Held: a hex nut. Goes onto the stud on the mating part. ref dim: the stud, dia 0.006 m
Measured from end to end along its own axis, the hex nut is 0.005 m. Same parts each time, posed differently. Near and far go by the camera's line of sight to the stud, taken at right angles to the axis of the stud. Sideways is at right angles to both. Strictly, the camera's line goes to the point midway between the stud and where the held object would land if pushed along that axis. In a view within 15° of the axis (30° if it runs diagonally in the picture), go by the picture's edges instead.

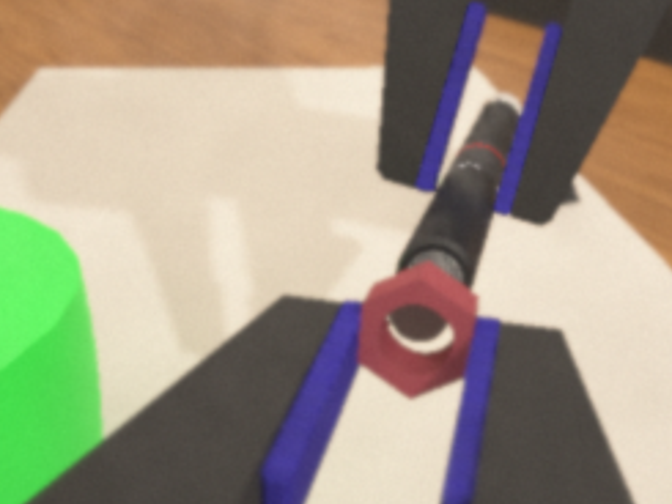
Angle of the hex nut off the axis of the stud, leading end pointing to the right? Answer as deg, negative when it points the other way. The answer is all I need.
0
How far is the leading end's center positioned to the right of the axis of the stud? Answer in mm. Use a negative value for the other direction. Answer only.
1
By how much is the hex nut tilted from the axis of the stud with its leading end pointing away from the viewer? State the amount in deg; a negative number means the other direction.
0
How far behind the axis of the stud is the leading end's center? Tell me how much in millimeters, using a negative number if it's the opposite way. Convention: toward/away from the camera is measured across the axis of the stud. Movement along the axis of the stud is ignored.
-1
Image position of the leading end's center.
[423, 317]

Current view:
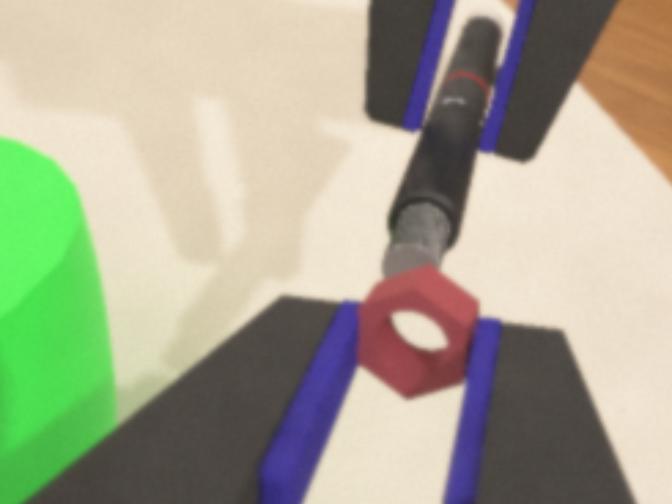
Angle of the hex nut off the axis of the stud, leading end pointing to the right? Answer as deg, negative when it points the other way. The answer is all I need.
8
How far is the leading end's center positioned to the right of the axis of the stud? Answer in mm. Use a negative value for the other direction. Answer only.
3
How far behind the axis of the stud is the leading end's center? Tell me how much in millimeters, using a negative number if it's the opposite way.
-1
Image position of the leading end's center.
[426, 317]

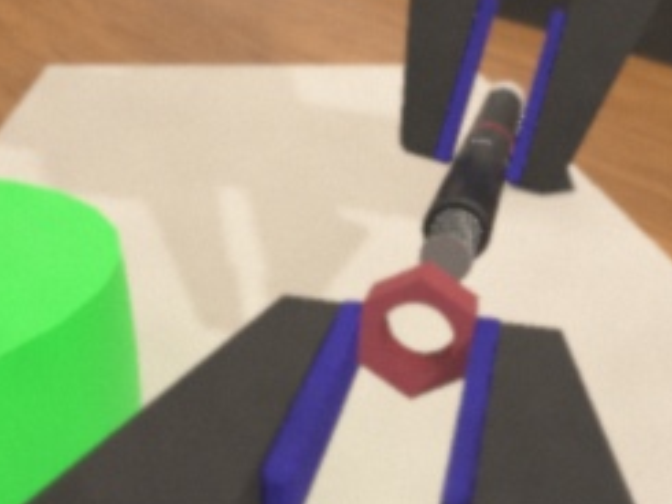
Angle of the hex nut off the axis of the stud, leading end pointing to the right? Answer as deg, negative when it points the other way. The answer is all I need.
0
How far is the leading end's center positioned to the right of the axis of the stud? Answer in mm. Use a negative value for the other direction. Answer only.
0
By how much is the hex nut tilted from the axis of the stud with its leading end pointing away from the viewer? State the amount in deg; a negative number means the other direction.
0
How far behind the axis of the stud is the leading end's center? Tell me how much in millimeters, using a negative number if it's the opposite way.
0
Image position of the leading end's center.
[423, 317]

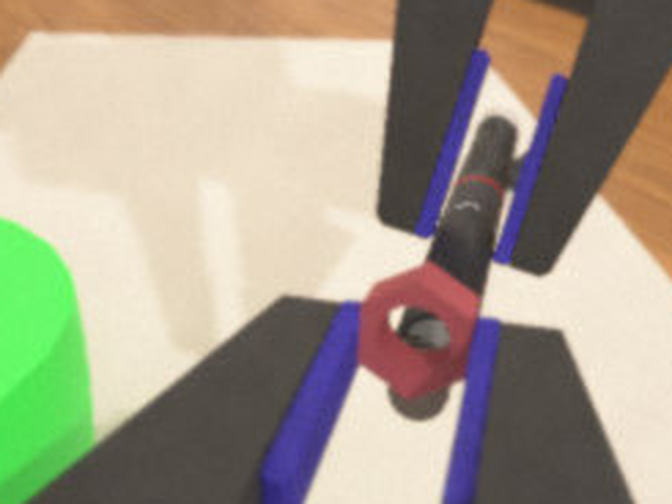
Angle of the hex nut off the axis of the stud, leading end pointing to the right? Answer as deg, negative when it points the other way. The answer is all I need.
3
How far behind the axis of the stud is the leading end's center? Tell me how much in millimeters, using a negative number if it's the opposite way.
-8
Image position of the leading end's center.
[425, 317]

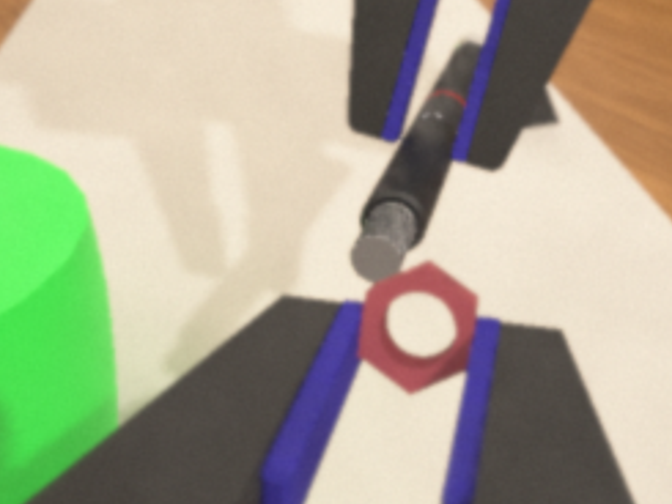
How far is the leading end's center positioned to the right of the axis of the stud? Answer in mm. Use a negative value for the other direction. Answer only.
7
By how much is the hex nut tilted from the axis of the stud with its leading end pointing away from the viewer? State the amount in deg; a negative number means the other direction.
17
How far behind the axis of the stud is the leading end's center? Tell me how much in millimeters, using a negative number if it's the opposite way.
-6
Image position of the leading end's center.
[423, 319]

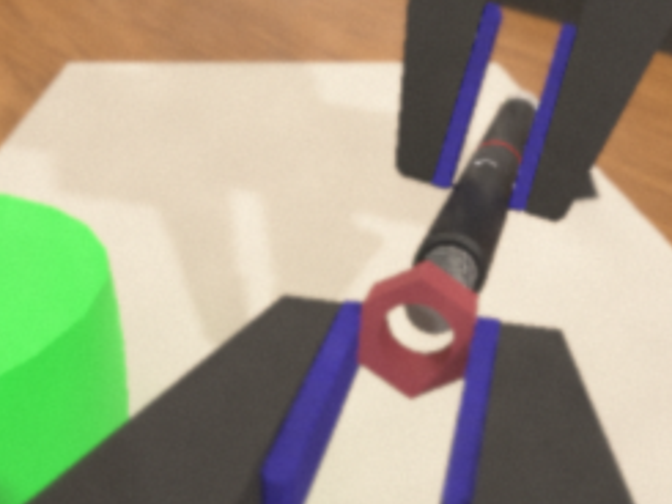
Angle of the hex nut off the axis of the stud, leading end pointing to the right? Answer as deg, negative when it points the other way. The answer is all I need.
-2
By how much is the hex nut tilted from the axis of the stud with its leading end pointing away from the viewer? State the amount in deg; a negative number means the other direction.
1
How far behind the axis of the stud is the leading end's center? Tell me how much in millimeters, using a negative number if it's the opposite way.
-1
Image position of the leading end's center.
[423, 317]

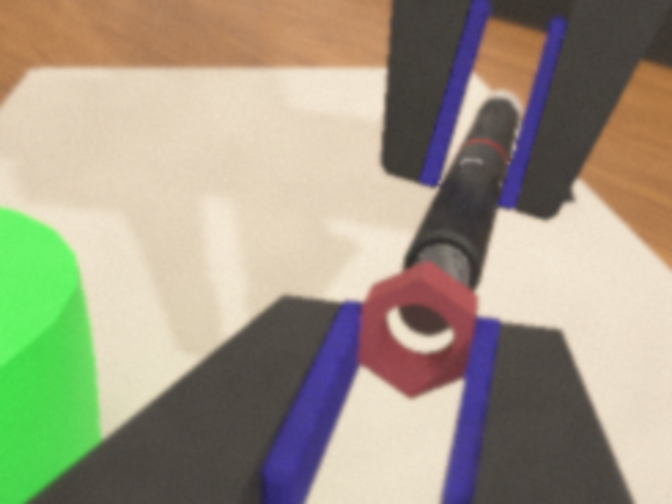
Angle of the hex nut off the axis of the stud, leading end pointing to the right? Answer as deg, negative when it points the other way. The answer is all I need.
0
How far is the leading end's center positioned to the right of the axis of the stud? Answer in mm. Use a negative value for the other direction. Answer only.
0
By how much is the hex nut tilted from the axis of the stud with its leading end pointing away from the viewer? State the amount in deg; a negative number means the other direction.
0
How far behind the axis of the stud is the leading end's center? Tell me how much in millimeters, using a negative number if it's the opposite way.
0
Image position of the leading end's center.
[423, 317]

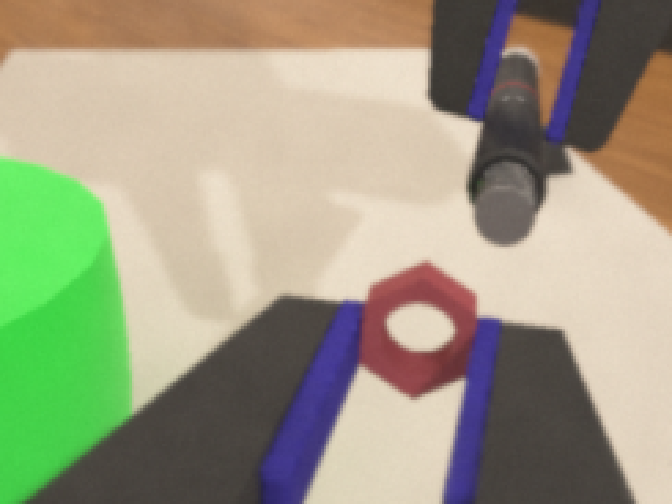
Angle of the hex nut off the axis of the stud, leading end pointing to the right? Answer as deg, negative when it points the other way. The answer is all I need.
-3
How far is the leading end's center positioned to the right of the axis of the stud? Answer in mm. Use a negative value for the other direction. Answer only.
-6
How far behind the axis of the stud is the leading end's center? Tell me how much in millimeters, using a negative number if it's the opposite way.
10
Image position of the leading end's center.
[421, 317]
